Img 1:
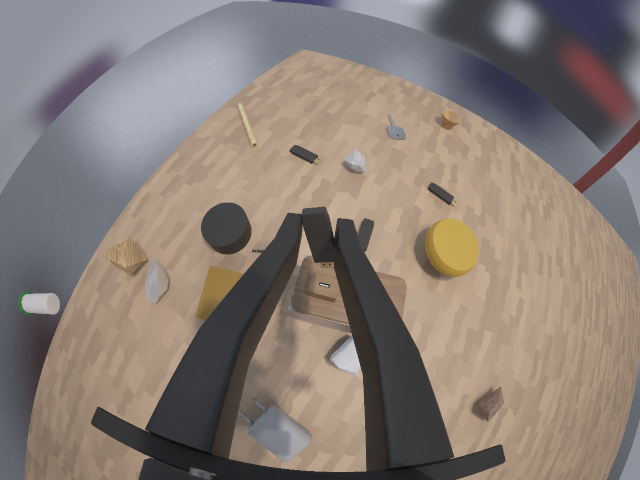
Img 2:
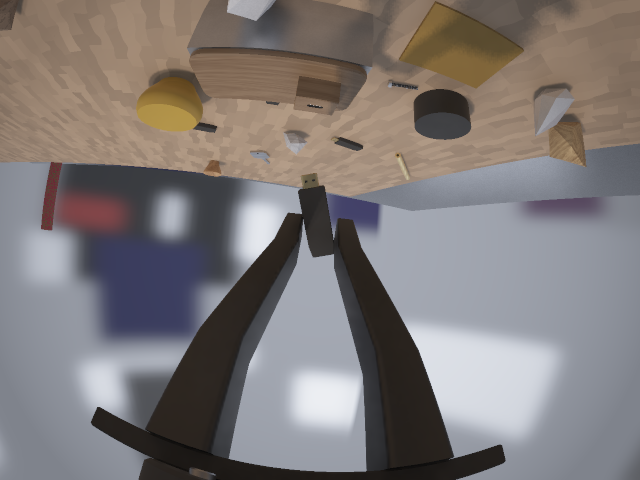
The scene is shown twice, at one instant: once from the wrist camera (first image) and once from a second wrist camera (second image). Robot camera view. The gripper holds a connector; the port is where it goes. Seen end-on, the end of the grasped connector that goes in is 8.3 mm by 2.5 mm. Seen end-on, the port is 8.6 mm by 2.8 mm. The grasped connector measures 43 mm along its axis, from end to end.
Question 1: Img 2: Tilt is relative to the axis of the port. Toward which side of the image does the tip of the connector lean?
Left
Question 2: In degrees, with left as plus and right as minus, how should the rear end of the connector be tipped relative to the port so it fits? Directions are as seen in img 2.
+16.6°
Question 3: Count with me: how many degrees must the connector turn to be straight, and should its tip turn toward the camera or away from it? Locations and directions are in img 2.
16.0 degrees, away from the camera.
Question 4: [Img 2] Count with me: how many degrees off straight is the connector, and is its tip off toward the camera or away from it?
16.0 degrees, toward the camera.
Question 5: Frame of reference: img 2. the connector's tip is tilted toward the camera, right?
yes
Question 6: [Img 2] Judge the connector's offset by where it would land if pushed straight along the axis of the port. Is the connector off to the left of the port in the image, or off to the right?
It's off to the right.
